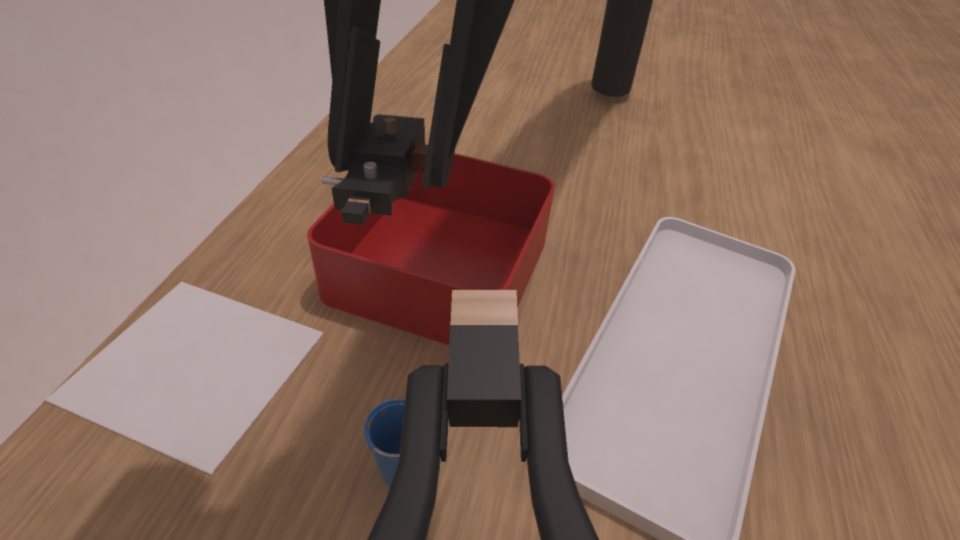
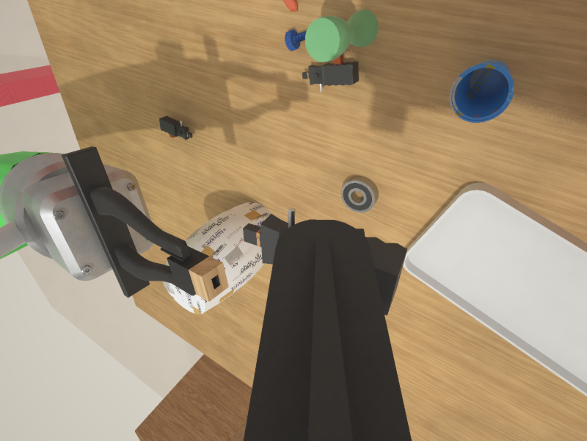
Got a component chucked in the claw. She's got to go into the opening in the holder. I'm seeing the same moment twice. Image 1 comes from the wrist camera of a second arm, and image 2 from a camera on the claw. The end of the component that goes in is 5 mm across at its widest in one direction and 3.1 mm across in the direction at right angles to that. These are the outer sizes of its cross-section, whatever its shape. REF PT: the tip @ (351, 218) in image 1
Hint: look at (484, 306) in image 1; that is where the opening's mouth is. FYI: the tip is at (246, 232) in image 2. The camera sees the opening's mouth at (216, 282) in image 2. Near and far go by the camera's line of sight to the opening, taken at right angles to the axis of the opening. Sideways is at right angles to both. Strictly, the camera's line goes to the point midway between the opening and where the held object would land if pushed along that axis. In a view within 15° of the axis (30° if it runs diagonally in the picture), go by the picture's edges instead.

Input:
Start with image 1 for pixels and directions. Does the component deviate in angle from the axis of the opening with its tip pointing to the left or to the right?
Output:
left

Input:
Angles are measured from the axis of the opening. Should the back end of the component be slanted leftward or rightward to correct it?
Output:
It should be slanted leftward.

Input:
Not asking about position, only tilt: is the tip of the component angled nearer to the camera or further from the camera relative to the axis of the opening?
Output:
nearer

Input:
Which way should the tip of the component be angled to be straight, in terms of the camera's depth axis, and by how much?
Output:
Away from the camera, 10°
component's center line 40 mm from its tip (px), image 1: (396, 143)
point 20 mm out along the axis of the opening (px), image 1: (484, 236)
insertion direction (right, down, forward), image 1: [0.00, 0.76, -0.65]
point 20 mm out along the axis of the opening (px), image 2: (251, 300)
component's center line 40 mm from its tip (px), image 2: (372, 273)
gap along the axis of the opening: 25.1 mm
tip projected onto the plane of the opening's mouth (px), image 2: (196, 214)
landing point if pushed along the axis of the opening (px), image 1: (332, 303)

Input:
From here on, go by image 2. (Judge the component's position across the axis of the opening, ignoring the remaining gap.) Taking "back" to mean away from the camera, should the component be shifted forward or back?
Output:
back
